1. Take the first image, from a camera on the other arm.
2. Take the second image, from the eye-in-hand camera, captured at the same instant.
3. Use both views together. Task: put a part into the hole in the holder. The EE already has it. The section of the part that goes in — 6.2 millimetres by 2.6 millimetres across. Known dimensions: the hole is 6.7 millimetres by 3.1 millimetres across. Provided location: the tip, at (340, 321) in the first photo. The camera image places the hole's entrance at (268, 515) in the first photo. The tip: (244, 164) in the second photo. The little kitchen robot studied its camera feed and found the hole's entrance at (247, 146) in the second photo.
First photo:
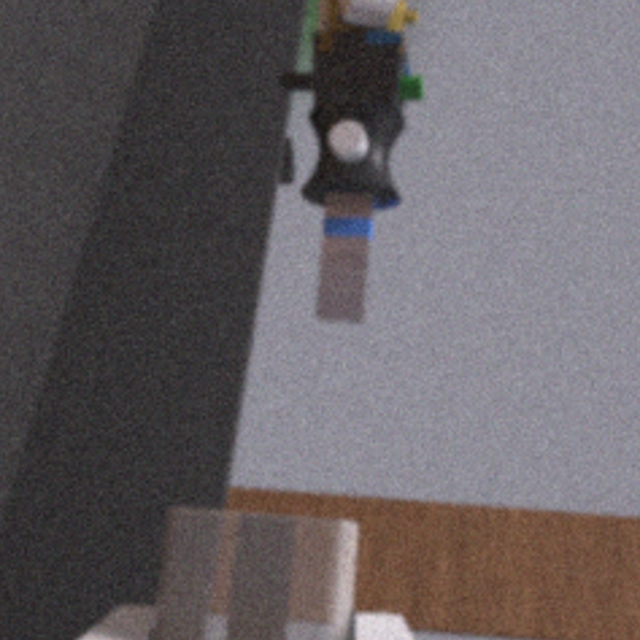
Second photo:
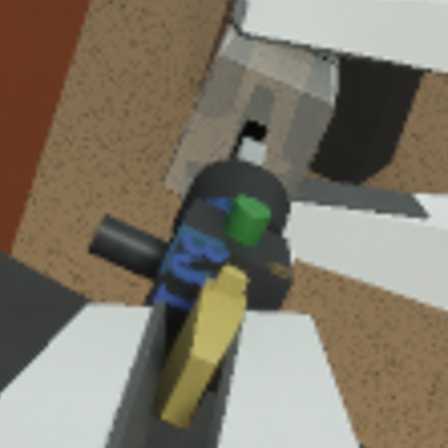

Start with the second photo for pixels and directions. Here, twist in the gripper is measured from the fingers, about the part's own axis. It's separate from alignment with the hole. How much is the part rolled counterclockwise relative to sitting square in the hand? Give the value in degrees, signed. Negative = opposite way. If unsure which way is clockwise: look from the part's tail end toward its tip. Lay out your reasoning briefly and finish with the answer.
Across its tip, its midline runs from (234, 159) to (255, 169)
Square in the fingers, that would run from (233, 163) to (256, 164)
So it's rolled about 23° clockwise
=> -23
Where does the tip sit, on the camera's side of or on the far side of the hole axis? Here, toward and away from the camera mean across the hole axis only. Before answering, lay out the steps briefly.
The second photo: tip at (244, 164), hole at (247, 146)
The first photo: tip at (340, 321), hole at (268, 515)
Let g be the gap along the axis, d the offset away from the second photo's camera, and s the offset to the right in the second photo
s ≈ 0.2 mm
In the second photo it looks 2.1 mm out along the axis: 0.33 g + 0.94 d = 2.1
In the first photo it looks 25.4 mm out along the axis: 1.0 g + 0.01 s = 25.4
Solving: g = 25.4 mm, d = -6.7 mm
=> Camera's side
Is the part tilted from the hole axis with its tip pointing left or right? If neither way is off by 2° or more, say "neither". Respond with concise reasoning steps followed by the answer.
Tip at (244, 164)
50 mm back along its center line: (190, 382)
If it were straight, that would be at (190, 382)
The difference has a component of 0.0 px right
At about 12.71 px/mm, that's 0.0 / 12.71 = 0.0 mm
Its tail end leans asin(0.0 / 50) = 0° that way
=> neither
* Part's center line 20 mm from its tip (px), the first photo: (352, 177)
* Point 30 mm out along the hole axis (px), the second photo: (225, 234)
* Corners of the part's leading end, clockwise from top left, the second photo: (245, 135), (266, 145), (243, 192), (222, 183)
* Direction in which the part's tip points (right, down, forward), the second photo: [0.03, -0.15, 0.99]
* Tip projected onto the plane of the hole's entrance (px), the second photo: (261, 98)
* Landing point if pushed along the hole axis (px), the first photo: (323, 519)
